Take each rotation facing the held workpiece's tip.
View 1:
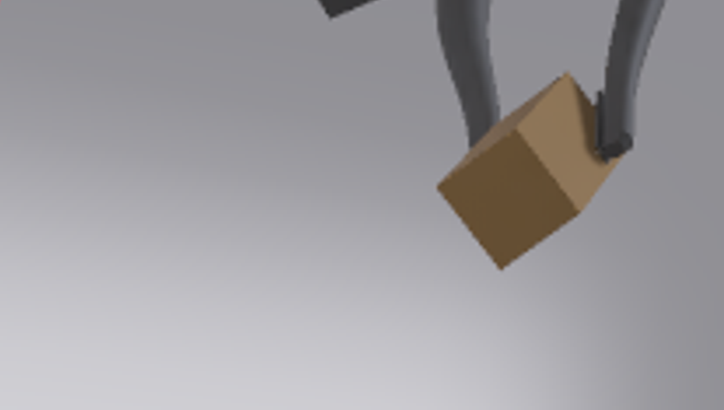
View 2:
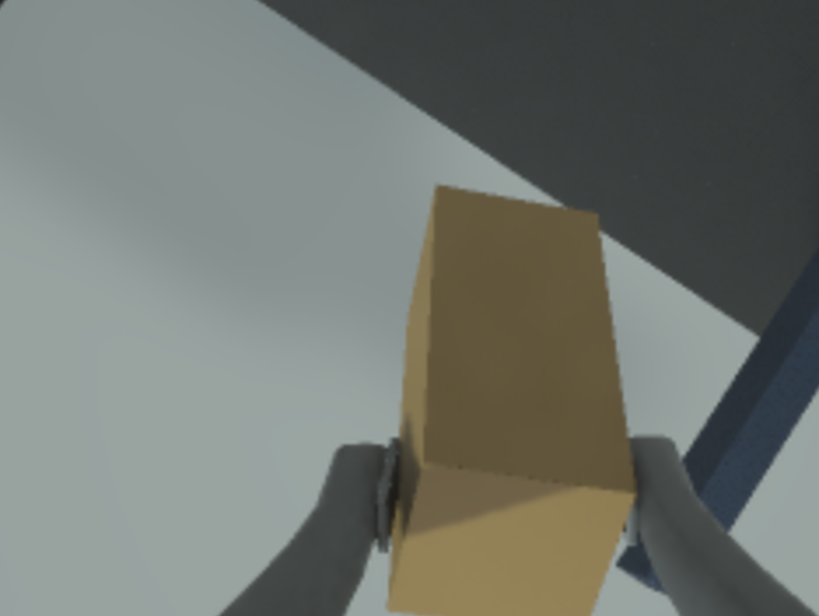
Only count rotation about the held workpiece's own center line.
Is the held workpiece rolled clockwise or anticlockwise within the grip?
anticlockwise
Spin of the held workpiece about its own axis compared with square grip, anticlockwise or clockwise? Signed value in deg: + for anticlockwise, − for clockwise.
13
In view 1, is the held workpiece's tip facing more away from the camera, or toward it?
toward
